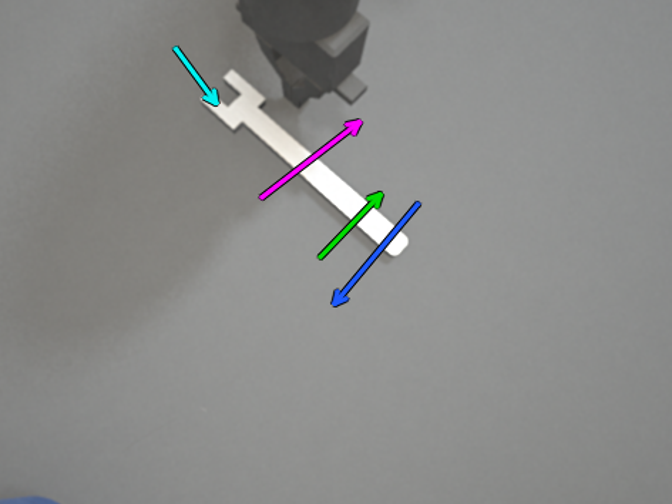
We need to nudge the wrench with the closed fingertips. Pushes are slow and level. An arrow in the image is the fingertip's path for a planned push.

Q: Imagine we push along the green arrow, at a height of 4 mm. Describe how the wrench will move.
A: It slides, and turns counterclockwise by about 20° (seen from above).
